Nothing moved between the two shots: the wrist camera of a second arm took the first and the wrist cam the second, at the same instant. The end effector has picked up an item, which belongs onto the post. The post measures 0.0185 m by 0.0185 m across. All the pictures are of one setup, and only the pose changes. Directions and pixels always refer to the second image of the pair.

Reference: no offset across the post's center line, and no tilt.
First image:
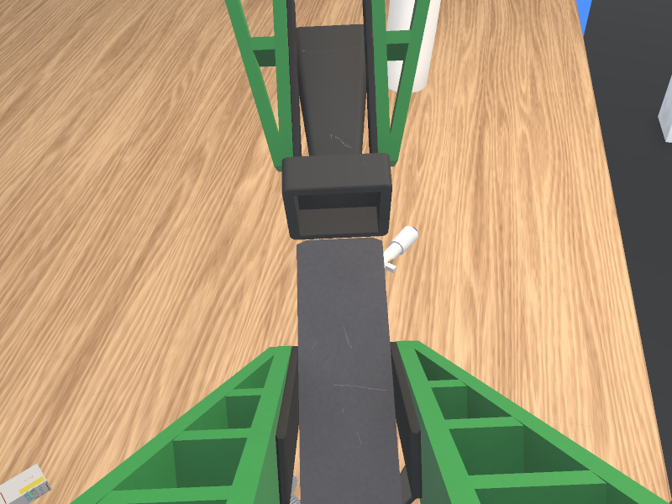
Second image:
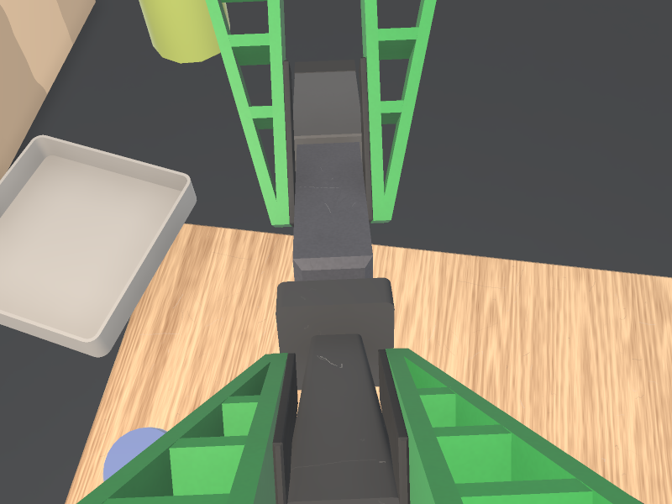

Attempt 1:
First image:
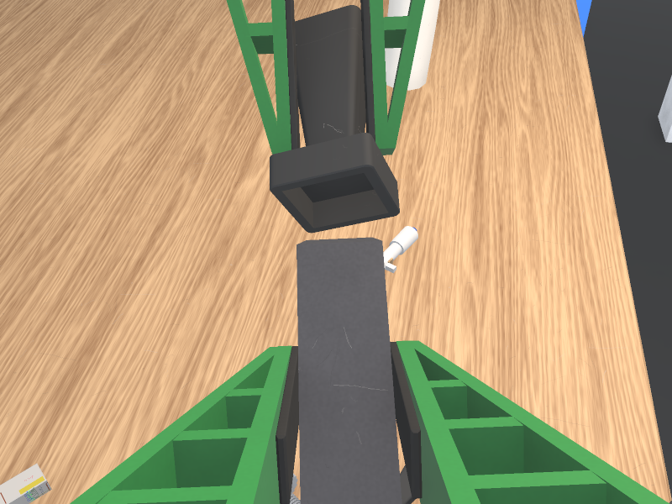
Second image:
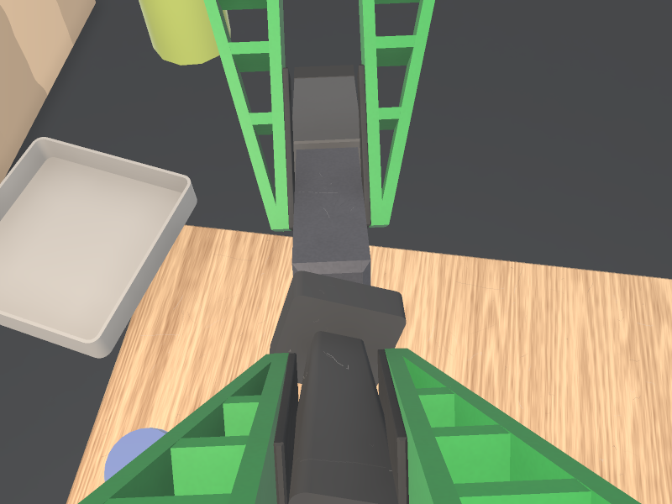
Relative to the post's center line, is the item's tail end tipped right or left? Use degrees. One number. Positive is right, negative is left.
0.0

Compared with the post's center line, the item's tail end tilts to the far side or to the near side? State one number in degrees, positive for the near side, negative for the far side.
0.0

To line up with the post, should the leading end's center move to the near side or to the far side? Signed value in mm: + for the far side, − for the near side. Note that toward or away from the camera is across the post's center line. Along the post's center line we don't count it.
2.6

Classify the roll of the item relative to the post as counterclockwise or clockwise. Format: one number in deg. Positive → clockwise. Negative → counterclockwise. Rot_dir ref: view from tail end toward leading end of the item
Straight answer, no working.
18.5

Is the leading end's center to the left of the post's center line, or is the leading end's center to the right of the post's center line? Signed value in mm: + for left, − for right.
-0.1
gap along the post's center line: 11.8 mm

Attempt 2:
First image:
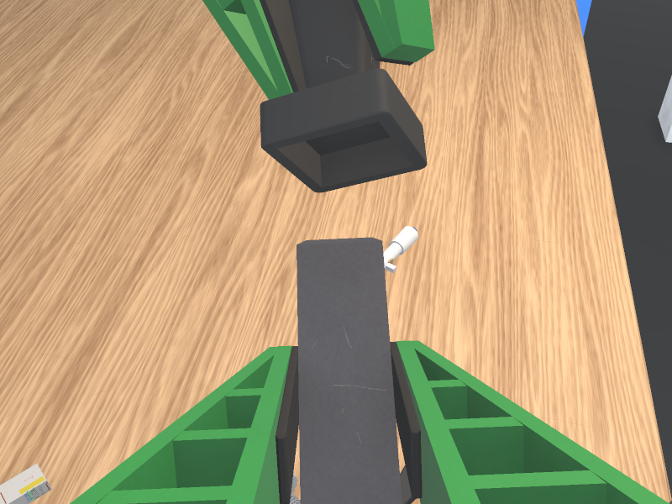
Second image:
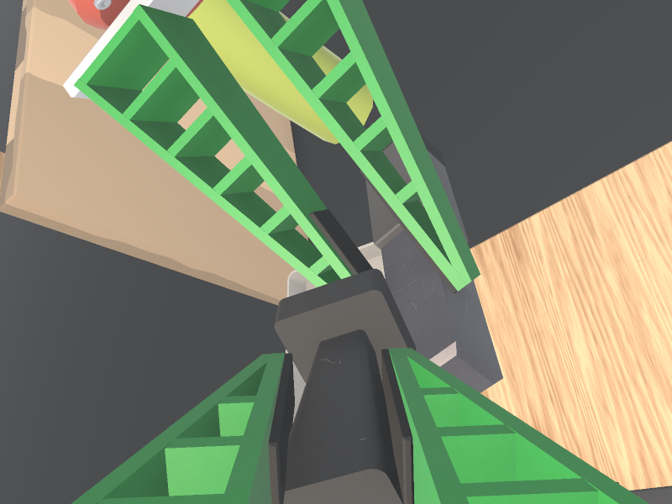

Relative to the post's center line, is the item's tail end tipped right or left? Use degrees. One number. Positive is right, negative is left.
-3.1

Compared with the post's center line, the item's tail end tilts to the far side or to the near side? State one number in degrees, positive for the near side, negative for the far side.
6.0

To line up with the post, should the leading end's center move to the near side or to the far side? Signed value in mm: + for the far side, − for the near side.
26.7

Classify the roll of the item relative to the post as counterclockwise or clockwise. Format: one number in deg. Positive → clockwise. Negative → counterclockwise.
22.5

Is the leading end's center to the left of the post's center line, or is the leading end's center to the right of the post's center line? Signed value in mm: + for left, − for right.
22.3
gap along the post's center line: 2.8 mm

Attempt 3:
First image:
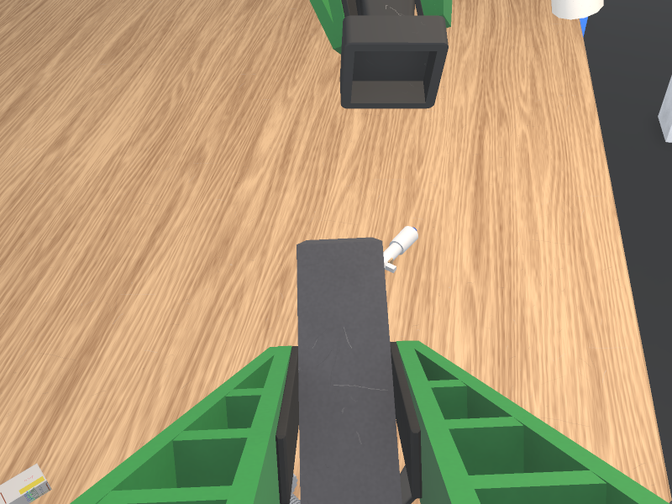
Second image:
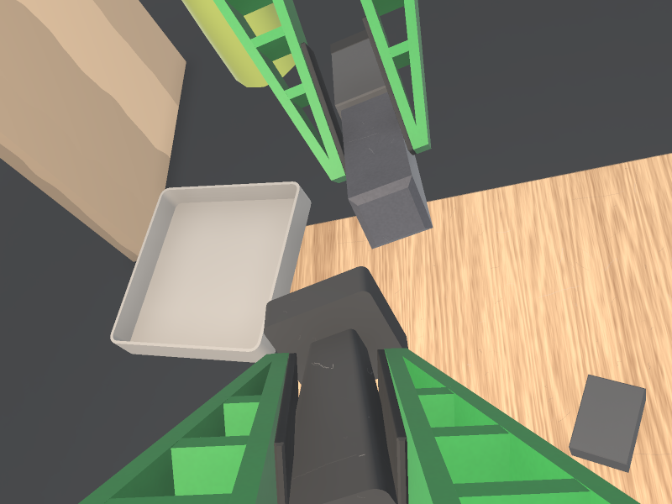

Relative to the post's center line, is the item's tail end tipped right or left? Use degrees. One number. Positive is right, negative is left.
-0.6

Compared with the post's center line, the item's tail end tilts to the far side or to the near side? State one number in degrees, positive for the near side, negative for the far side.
-0.2

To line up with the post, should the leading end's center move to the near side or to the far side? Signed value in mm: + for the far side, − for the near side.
2.6

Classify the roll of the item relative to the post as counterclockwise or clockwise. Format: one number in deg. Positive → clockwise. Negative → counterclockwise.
-3.1

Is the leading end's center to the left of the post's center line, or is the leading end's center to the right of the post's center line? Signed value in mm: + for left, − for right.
16.0
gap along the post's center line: 43.8 mm

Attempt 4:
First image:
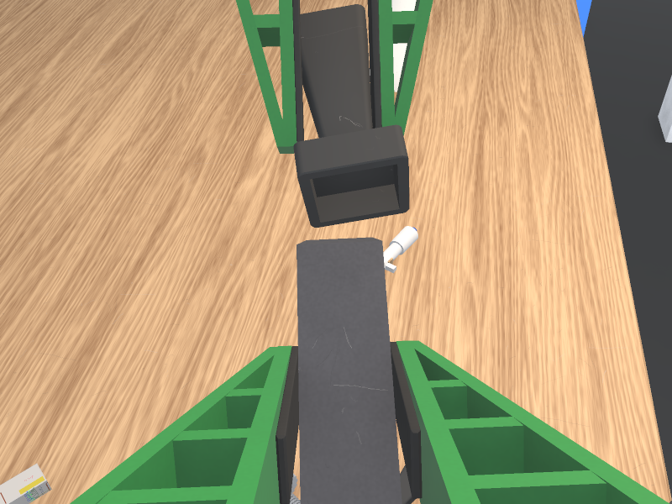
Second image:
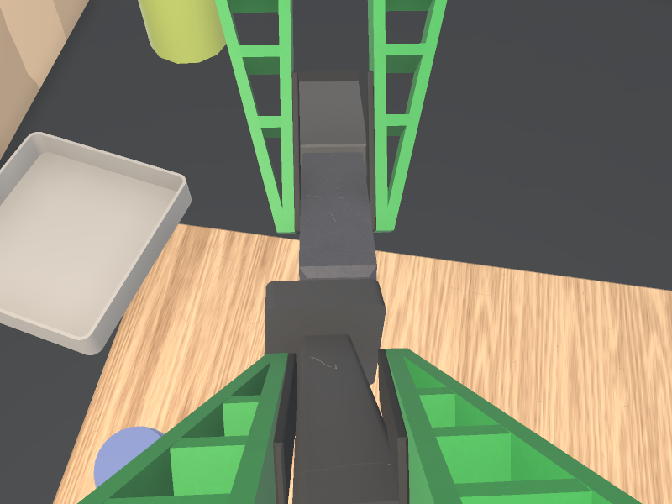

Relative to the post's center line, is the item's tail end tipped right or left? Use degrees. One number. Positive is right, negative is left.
5.6

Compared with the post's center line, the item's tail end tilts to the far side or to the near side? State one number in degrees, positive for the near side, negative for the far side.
-1.7

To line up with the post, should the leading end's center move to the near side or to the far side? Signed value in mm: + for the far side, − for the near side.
4.7

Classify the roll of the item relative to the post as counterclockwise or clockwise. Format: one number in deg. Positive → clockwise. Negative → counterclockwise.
4.4

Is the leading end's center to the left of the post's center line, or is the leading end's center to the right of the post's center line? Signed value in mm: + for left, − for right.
4.4
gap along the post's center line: 12.4 mm
